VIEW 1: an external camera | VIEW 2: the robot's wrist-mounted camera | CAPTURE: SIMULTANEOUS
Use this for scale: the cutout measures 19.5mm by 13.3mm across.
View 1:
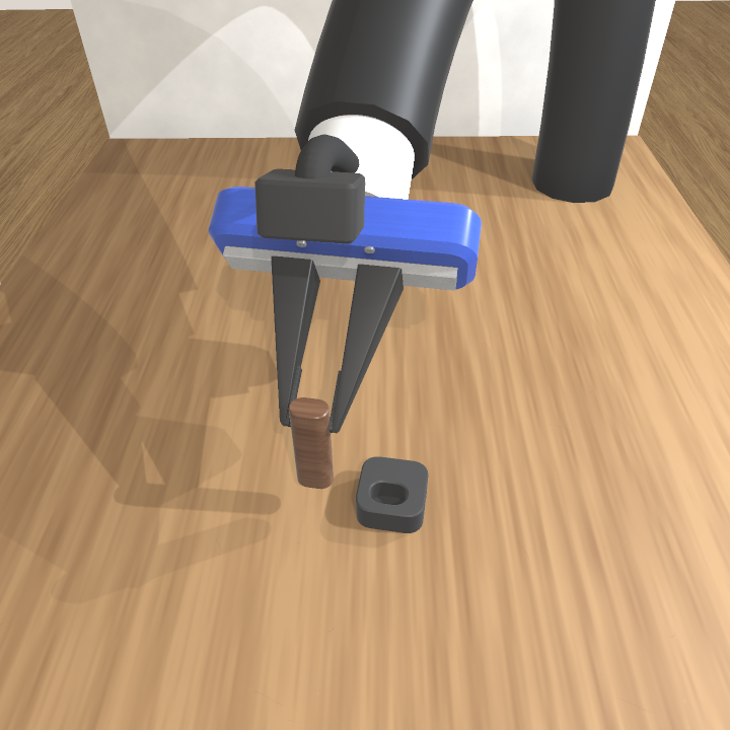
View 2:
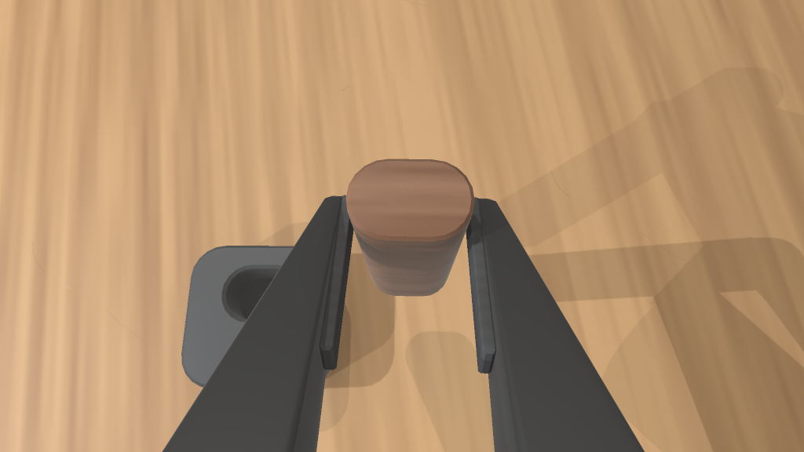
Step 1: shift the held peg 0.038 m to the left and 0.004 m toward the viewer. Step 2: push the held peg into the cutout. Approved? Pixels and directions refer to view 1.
No. That move goes the wrong way. Move the held peg 0.038 m to the right and 0.004 m toward the viewer. Then slide it straight in.
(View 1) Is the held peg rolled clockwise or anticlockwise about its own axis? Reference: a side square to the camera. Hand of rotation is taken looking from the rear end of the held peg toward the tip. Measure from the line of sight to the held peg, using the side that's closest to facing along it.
clockwise
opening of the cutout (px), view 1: (388, 492)
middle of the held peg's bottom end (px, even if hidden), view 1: (315, 478)
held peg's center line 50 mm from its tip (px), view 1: (309, 411)
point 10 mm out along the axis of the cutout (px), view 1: (388, 480)
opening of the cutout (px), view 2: (262, 293)
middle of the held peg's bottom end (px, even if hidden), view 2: (409, 270)
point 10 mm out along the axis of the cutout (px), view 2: (251, 286)
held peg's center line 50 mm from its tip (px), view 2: (410, 204)
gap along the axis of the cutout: 0.009 m
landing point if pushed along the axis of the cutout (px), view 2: (409, 277)
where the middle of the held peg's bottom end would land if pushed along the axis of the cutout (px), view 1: (316, 489)
